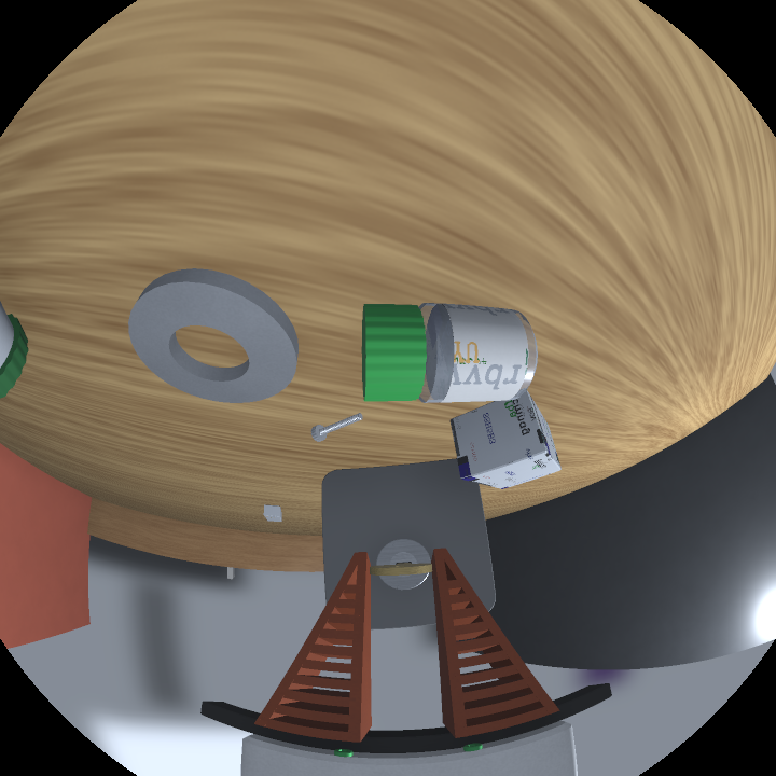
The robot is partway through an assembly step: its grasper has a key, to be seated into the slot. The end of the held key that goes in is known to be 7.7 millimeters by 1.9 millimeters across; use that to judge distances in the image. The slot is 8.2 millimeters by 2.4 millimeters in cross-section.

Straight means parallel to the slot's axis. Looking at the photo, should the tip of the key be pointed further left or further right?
It should be pointed further left.

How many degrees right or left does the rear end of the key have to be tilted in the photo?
2.1° right.
